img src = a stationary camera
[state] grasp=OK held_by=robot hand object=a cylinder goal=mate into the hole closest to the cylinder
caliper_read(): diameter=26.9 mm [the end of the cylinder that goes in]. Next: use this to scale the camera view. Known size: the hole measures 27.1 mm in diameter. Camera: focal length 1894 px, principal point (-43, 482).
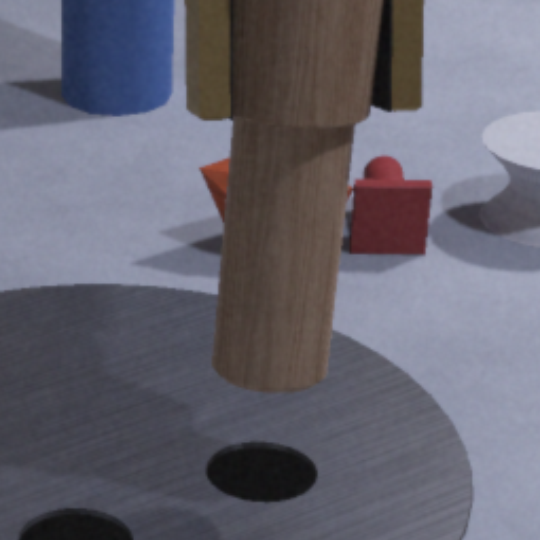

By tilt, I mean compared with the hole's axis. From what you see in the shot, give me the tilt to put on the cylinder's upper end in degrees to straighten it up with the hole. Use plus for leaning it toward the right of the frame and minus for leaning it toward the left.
-2°
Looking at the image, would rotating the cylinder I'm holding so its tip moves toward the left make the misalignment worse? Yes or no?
Yes
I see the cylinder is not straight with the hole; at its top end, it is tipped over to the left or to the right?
It is tipped to the right.
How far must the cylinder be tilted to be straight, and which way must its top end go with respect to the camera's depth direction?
10 degrees, top end toward the camera
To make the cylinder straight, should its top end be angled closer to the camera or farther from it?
It should be angled closer to the camera.
